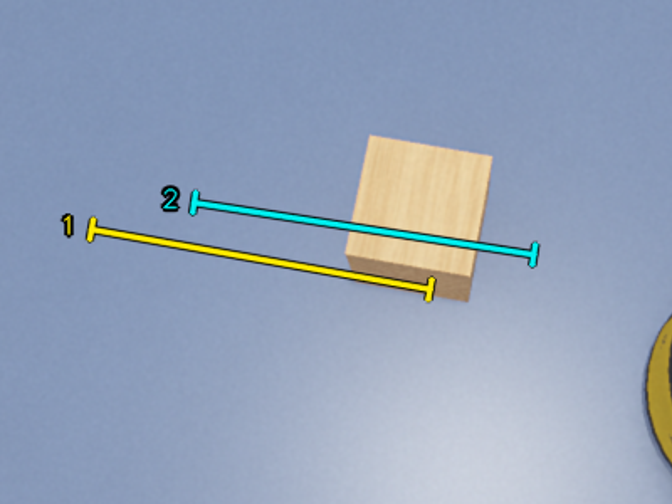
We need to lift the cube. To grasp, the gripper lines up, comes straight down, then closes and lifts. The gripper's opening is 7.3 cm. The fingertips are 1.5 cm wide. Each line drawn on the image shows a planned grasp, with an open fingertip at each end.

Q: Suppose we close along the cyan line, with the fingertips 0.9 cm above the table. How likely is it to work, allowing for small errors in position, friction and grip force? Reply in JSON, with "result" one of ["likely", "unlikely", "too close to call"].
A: {"result": "likely"}
